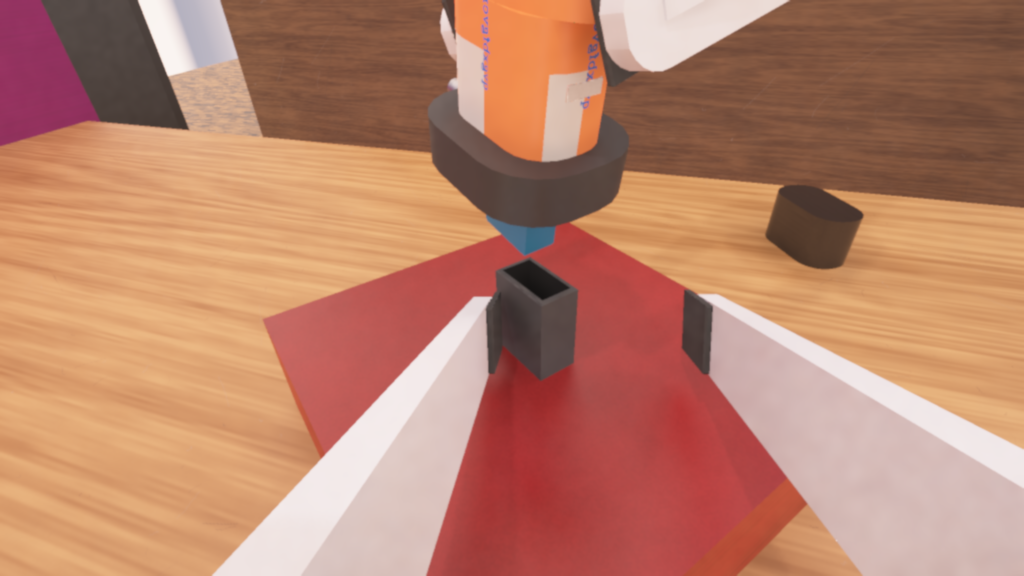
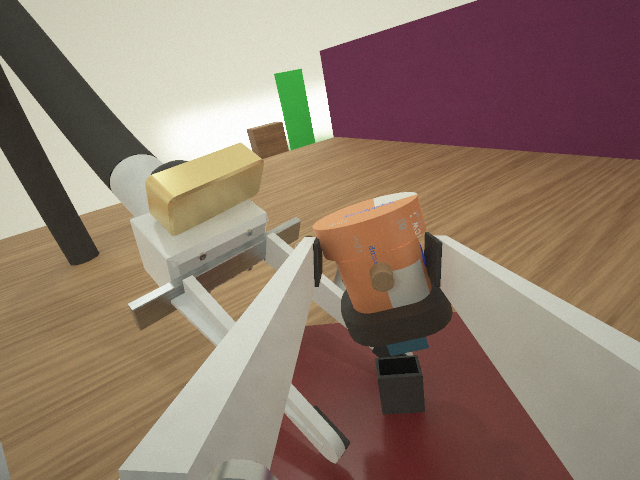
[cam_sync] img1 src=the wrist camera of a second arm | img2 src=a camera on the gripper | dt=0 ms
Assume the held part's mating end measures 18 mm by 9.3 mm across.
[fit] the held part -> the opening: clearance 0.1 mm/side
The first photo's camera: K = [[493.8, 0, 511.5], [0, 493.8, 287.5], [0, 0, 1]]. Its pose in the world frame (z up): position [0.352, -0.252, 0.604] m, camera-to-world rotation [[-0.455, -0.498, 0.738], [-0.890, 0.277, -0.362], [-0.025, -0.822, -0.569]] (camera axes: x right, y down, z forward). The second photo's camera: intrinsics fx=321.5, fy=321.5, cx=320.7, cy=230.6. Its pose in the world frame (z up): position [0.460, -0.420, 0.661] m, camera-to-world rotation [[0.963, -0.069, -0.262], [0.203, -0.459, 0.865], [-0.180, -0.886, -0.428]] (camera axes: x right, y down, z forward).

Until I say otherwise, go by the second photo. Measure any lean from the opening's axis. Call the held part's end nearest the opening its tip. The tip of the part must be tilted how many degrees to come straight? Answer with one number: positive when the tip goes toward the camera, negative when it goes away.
-2°

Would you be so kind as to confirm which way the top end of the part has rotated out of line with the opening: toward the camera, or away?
Away

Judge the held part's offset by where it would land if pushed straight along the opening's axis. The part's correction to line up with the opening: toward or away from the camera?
Toward

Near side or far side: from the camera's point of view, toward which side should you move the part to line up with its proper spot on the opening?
Near side

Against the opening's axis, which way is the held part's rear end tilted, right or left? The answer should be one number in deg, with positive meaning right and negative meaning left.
-10

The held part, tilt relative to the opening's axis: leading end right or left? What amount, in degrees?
10 degrees right

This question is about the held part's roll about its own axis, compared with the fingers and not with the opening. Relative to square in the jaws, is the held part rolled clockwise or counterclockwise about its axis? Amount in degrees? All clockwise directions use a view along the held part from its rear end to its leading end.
1 degree clockwise
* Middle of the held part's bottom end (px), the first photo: x=519, y=232
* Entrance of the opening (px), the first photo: x=535, y=278
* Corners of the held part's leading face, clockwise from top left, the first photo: x=487, y=221, x=514, y=211, x=551, y=244, x=524, y=256
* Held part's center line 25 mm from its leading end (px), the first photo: x=524, y=146
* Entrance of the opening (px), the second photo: x=397, y=365
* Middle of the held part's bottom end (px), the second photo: x=408, y=345
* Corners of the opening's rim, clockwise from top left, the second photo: x=378, y=359, x=415, y=356, x=418, y=372, x=379, y=375
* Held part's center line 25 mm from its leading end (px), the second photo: x=394, y=303
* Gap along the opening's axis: 12 mm
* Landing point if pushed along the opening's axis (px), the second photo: x=409, y=363
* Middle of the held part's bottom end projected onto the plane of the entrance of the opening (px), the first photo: x=519, y=270

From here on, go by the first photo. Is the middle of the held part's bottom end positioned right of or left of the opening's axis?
Left

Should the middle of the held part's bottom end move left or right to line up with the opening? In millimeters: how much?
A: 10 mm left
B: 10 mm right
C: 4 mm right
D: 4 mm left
C

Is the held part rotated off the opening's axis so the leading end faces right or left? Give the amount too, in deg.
4 degrees left

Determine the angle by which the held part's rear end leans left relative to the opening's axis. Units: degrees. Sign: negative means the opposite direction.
-4
